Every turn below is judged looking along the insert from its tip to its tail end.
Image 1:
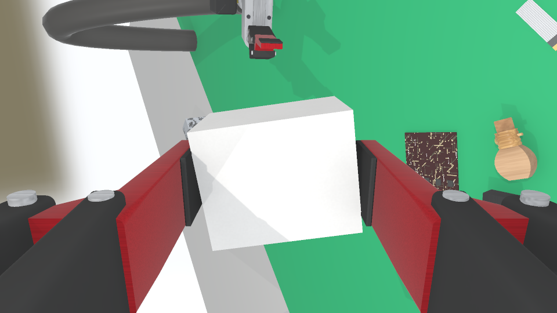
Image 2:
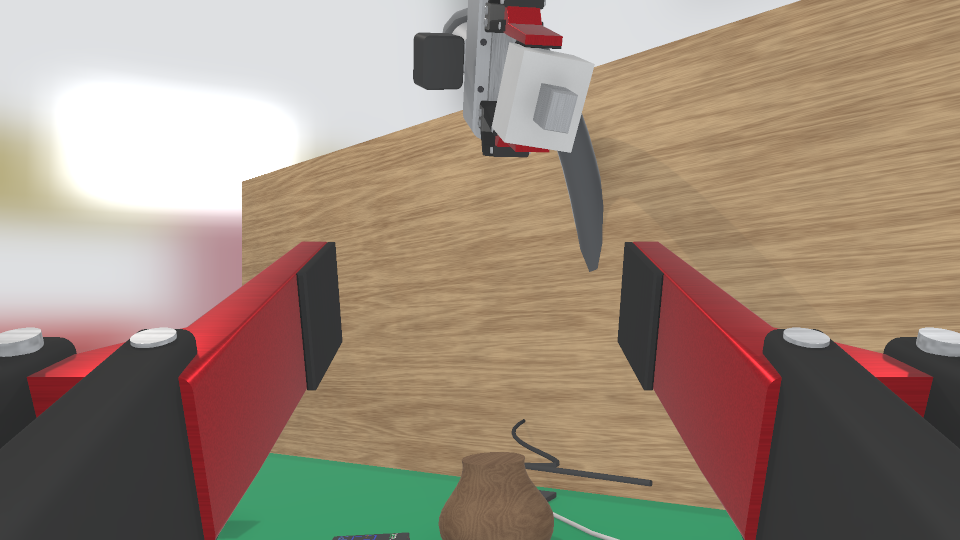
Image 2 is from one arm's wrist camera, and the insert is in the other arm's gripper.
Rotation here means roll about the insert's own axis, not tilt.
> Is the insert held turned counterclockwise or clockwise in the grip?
clockwise
